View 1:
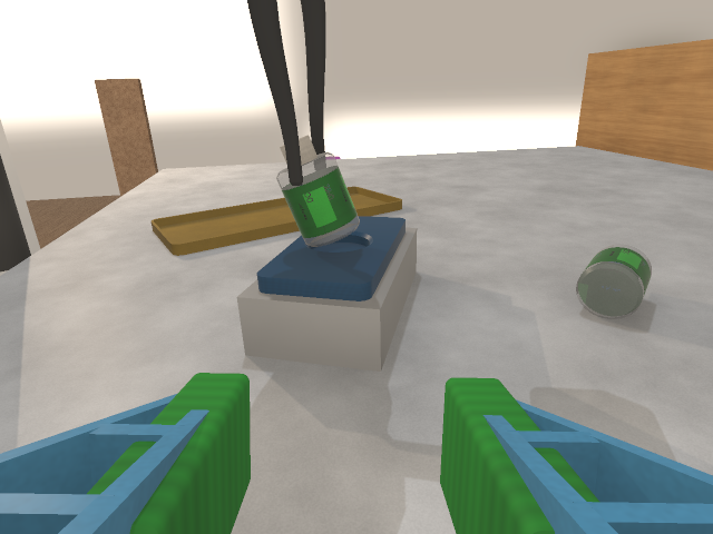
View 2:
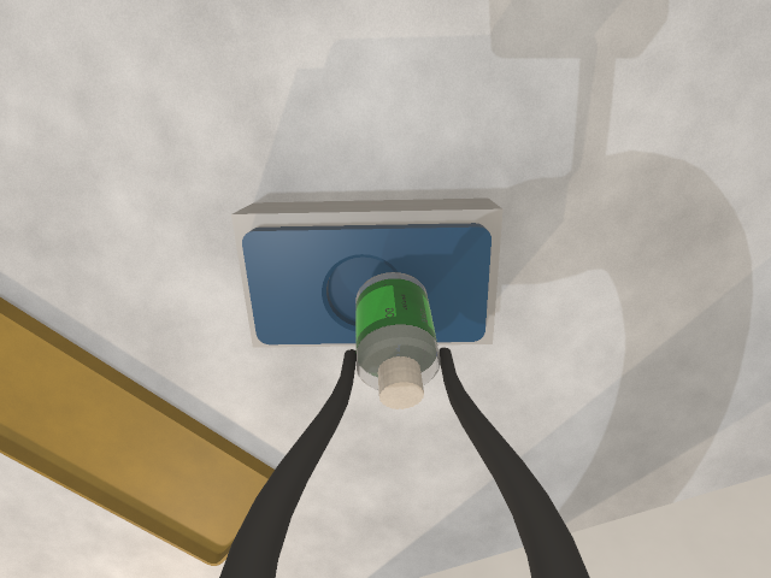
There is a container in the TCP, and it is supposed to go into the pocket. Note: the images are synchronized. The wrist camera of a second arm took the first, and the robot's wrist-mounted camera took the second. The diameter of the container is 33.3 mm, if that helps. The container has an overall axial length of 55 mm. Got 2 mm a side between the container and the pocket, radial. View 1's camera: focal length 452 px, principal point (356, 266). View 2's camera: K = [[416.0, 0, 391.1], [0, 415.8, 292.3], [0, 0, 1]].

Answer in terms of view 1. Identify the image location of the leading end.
(333, 234)
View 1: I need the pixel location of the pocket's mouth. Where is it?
(338, 240)
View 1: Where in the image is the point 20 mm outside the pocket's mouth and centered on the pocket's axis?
(337, 208)
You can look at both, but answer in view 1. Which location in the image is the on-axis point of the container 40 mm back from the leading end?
(305, 168)
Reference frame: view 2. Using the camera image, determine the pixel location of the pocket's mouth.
(363, 294)
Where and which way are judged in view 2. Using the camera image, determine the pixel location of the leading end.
(391, 297)
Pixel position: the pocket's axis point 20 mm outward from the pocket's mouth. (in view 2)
(360, 311)
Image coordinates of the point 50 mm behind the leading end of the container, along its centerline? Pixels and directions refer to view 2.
(400, 384)
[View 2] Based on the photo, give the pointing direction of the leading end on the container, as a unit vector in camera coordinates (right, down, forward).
[-0.07, -0.65, 0.76]
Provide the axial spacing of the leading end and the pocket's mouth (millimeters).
8.1 mm
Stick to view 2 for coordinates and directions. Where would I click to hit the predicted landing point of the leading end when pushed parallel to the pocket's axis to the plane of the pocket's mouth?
(391, 291)
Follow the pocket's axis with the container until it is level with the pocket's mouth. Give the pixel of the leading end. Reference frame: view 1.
(334, 248)
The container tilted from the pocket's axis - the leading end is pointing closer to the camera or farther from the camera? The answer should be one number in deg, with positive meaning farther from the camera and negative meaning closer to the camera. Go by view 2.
-18
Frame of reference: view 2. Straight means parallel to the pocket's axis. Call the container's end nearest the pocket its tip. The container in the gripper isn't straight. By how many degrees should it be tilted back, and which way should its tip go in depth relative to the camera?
18°, tip away from the camera
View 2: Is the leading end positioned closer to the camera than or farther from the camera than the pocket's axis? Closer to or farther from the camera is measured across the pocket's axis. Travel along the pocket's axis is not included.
Closer
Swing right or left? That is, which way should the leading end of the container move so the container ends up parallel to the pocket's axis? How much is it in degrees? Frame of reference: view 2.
Right, 7 degrees
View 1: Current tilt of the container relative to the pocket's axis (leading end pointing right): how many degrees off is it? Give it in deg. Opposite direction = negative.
19
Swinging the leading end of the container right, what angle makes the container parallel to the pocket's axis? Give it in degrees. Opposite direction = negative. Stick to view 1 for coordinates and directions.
-19
